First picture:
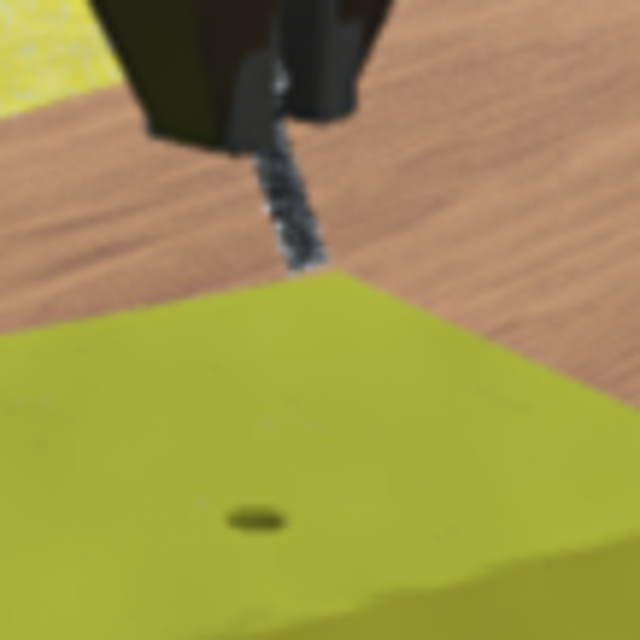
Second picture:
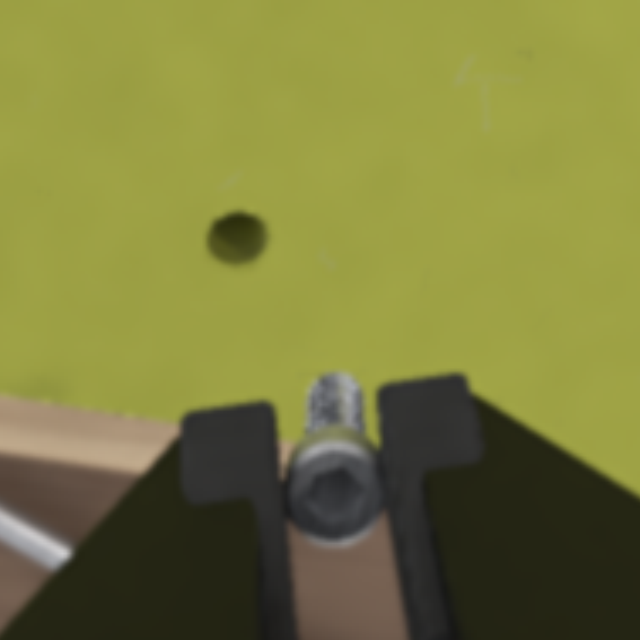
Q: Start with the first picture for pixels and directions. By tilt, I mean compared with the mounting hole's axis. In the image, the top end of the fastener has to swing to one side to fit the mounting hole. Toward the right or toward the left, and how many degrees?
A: Toward the right, 19°

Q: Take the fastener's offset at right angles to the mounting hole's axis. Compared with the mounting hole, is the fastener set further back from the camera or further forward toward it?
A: Further back

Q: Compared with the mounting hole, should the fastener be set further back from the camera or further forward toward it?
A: Further forward

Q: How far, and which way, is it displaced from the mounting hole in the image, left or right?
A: 3.8 mm right

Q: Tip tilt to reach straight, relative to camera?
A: 9° away from the camera.

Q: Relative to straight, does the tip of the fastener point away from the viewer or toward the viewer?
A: toward
